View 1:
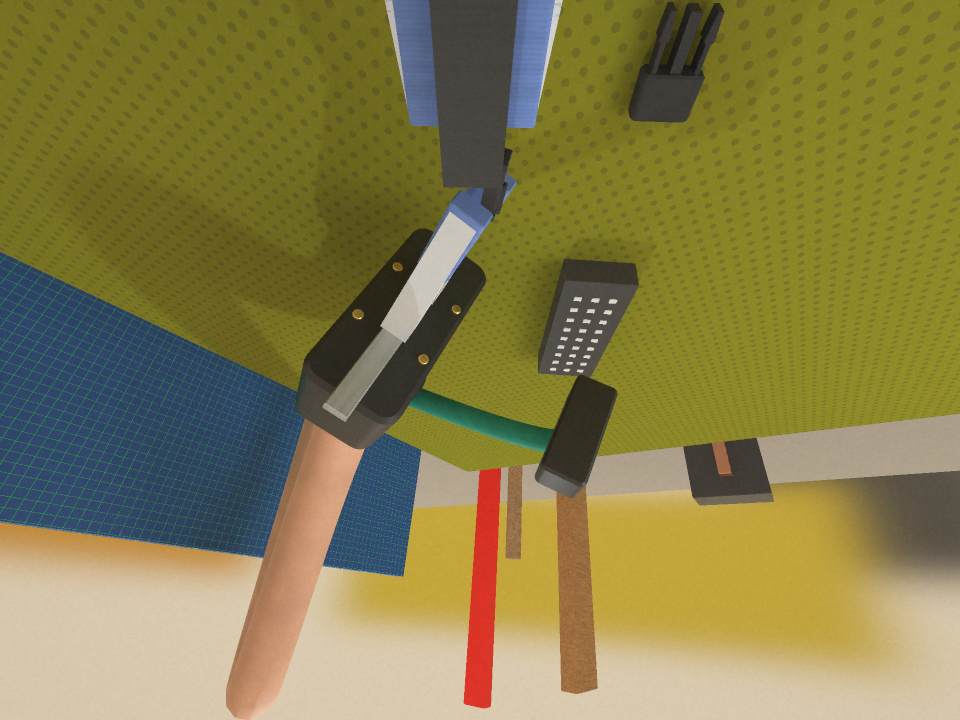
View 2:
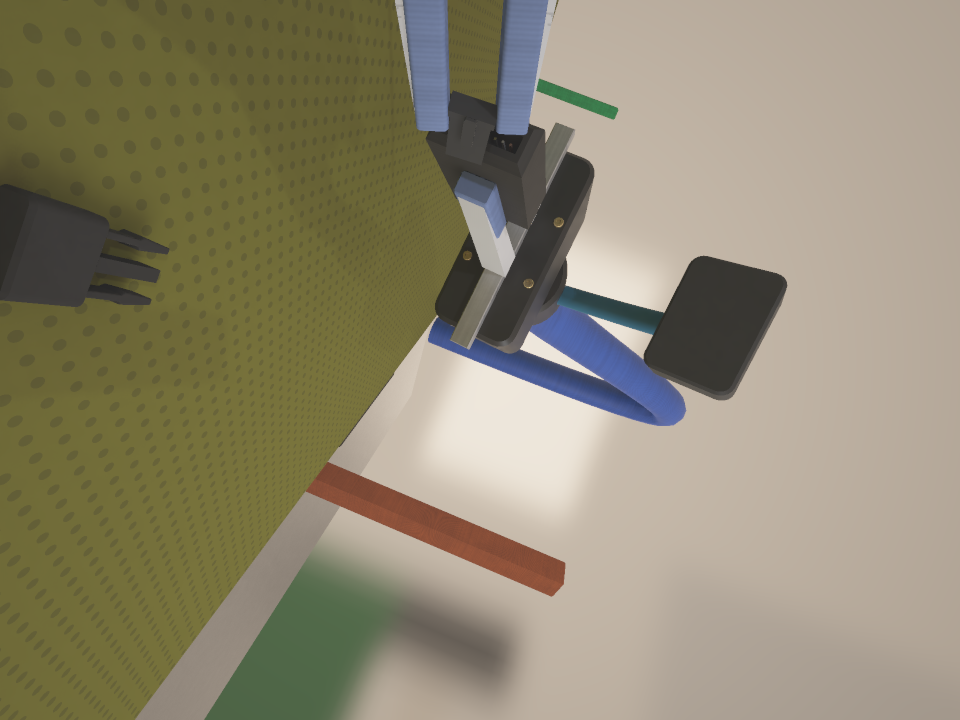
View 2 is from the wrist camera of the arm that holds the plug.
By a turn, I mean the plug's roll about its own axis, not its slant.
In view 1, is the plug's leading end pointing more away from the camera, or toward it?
Toward
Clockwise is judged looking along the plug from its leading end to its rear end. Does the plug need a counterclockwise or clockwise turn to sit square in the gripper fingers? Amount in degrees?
Clockwise, 12°
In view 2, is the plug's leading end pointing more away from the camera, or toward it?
Away
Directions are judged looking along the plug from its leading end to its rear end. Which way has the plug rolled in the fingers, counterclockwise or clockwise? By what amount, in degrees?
Counterclockwise, 12°
